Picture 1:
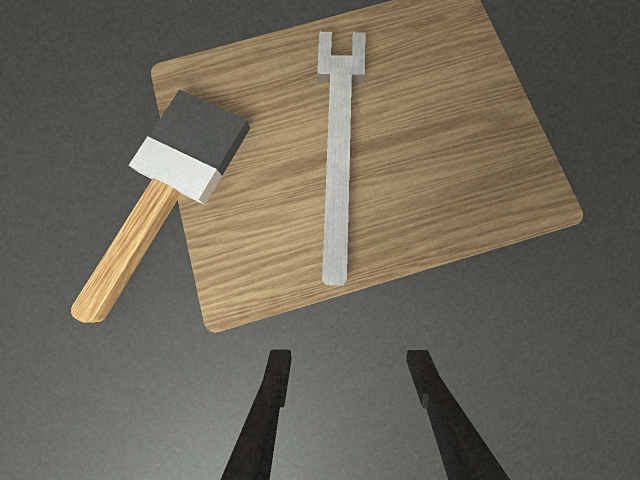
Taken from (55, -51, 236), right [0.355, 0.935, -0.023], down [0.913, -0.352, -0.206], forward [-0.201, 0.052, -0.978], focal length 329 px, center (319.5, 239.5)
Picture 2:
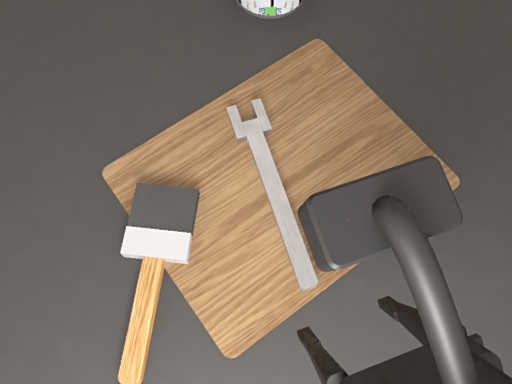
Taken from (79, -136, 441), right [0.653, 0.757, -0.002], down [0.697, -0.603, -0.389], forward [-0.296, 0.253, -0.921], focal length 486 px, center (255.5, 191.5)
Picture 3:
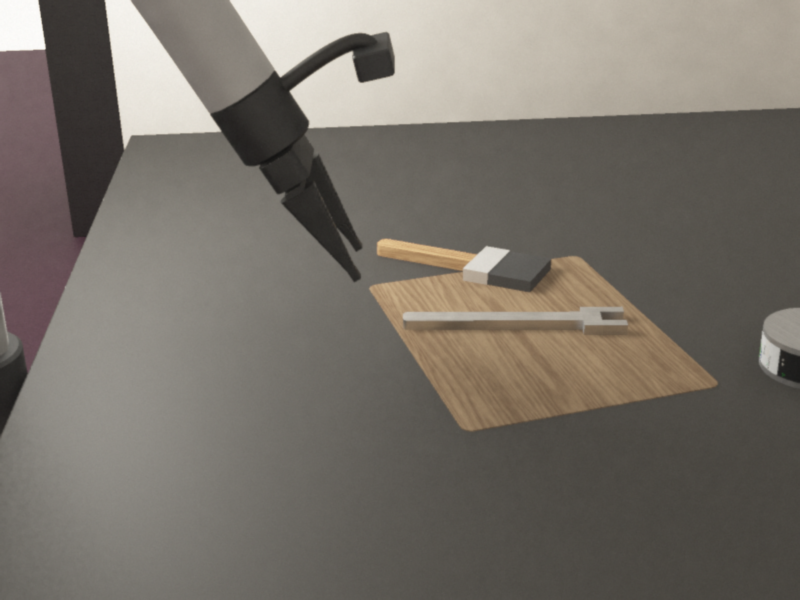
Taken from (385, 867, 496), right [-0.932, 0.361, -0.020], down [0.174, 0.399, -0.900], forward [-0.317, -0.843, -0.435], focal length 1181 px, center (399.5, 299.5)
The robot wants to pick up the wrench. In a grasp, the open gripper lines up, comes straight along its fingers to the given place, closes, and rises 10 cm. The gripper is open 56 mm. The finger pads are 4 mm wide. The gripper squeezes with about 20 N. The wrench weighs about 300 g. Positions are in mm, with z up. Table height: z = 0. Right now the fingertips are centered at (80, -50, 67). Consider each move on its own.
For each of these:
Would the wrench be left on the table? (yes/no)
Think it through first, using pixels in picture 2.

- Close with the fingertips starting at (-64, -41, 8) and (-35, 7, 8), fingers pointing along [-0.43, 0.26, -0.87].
Open fingertips: (234, 204) and (292, 195)
Their height above the table: 8 mm
Way in: clear.
The fingers overlap it by 3 mm from their tips.
Width at the pads: 16 mm
Once gripped, the pads press on it head-on.
Weight: about 300 g
Center of mass: (271, 181)
The pads can hold that.
Answer: no

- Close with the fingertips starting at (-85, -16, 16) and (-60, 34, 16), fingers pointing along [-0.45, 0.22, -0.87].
Open fingertips: (240, 170) and (295, 157)
Their height above the table: 16 mm
Way in: clear.
Between the pads: nothing. They close 6 mm short of it.
Answer: yes

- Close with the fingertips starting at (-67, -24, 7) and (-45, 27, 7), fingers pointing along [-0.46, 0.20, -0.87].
Open fingertips: (245, 192) and (300, 176)
Their height above the table: 7 mm
Way in: clear.
The fingers overlap it by 5 mm from their tips.
Width at the pads: 16 mm
Once gripped, the pads press on it head-on.
Weight: about 300 g
Center of mass: (271, 181)
The pads can hold that.
Answer: no
